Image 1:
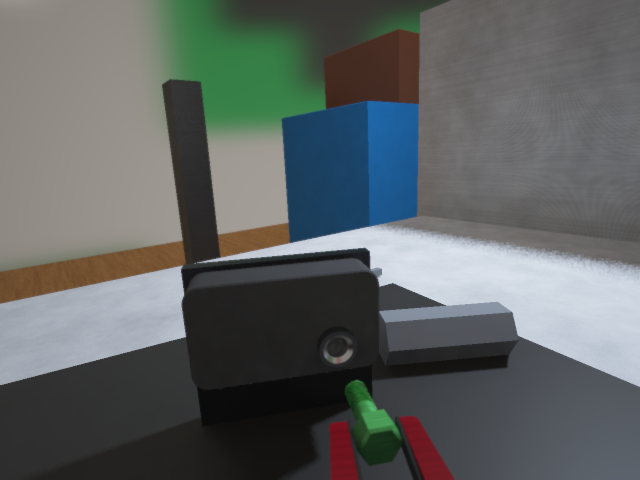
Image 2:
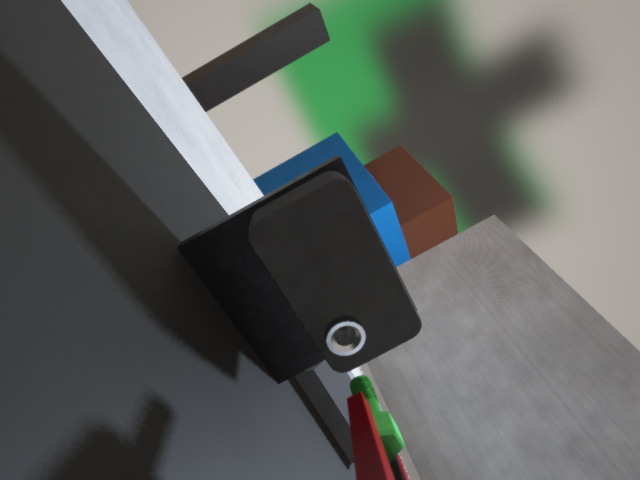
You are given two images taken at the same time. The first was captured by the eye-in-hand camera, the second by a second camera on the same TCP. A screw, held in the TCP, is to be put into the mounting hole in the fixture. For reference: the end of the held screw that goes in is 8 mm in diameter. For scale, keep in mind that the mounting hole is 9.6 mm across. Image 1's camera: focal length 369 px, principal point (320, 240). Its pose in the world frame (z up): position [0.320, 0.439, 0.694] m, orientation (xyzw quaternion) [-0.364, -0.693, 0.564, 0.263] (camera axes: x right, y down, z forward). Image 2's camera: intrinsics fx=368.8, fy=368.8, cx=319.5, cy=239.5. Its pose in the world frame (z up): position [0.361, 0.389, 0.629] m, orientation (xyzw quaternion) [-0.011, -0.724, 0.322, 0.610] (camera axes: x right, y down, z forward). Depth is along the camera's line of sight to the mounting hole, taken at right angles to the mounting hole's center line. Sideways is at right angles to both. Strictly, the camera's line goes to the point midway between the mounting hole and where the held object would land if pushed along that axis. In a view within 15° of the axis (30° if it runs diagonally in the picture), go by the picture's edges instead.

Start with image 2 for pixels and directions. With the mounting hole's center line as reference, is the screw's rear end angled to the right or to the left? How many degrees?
0°

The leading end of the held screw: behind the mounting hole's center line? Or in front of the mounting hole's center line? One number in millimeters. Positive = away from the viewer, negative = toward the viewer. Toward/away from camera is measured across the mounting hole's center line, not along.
-1
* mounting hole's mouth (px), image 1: (338, 349)
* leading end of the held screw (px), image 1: (355, 389)
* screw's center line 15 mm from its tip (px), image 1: (368, 418)
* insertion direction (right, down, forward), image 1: [-0.18, -0.21, 0.96]
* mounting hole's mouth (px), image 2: (346, 338)
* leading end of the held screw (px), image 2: (360, 383)
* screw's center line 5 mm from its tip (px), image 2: (363, 393)
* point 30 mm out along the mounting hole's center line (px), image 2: (362, 388)
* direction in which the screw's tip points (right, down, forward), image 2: [-0.13, -0.33, 0.94]
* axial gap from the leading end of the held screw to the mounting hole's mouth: 28 mm
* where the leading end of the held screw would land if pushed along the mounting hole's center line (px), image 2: (345, 338)
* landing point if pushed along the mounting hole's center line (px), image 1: (337, 350)

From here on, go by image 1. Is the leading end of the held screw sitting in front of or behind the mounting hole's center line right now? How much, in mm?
0 mm
